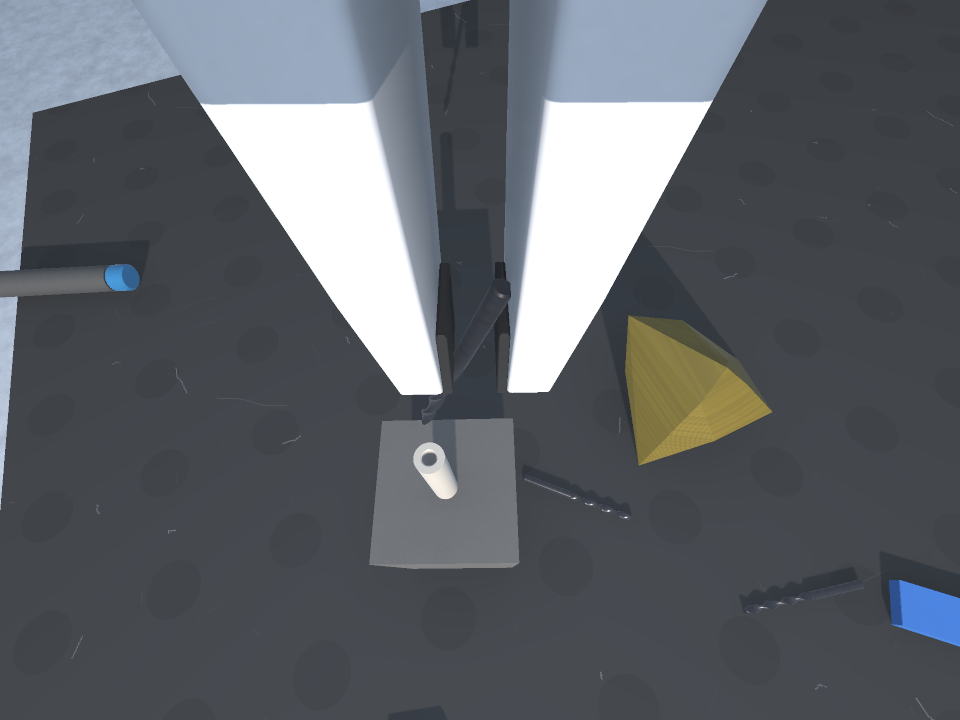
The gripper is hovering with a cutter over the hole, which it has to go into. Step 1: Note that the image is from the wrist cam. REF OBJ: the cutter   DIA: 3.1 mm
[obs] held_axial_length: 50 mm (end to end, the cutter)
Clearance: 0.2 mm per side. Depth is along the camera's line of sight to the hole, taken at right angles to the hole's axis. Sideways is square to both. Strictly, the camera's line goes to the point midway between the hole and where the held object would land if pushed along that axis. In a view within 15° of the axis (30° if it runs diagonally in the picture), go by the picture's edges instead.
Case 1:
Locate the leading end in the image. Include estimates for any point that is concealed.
[424, 418]
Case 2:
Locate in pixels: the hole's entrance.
[429, 457]
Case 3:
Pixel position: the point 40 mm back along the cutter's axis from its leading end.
[479, 326]
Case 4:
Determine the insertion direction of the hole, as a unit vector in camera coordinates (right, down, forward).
[0.04, 0.43, 0.90]
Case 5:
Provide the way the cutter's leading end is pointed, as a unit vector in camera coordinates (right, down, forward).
[-0.30, 0.44, 0.84]
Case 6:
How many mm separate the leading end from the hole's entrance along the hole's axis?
7.1 mm
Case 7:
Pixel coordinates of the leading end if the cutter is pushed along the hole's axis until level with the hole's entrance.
[429, 428]
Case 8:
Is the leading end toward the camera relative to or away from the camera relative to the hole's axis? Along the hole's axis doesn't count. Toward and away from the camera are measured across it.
away
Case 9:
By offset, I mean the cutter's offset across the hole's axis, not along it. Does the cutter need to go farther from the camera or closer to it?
Closer to the camera, by 6.3 mm.
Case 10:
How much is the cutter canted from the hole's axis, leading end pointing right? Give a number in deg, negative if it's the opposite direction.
-18
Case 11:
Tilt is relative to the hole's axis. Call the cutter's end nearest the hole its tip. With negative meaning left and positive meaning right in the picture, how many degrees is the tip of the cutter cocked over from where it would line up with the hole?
-18°
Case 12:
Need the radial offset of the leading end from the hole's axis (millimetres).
7.0 mm
